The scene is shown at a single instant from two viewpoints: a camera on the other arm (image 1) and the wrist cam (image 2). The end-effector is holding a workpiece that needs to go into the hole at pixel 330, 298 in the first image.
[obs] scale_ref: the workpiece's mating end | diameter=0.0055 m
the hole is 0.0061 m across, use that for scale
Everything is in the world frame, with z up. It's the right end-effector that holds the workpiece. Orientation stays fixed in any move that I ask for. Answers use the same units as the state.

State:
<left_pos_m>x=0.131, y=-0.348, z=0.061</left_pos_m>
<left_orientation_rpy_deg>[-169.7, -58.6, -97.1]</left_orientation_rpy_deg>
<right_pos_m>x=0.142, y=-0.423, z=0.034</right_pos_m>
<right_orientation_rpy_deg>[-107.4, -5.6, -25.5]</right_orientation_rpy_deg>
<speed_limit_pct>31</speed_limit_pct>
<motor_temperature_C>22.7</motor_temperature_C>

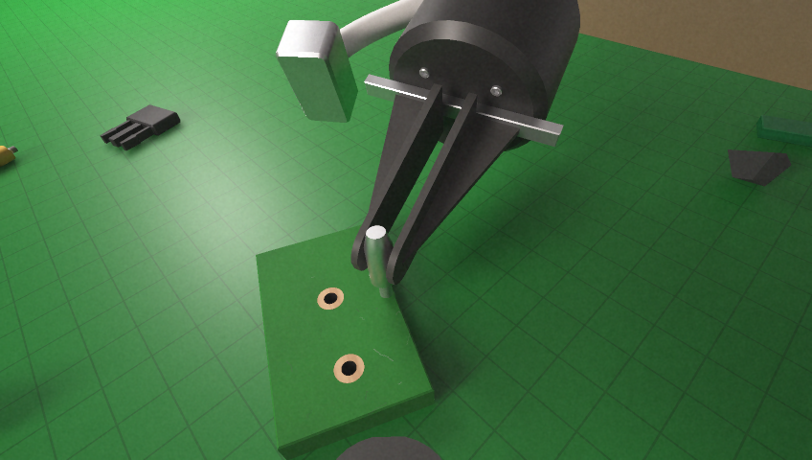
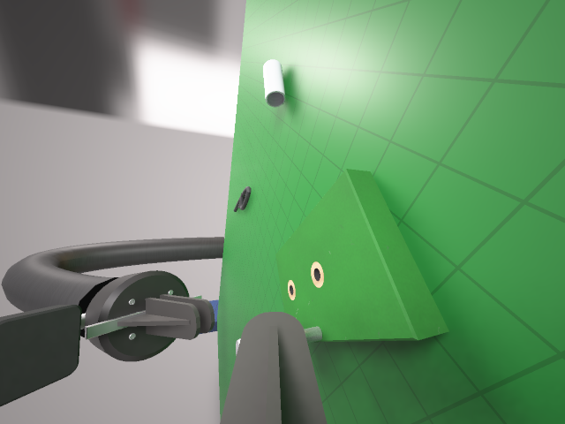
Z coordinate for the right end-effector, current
0.034 m
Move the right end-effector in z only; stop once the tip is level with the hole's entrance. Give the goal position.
x=0.142, y=-0.423, z=0.033
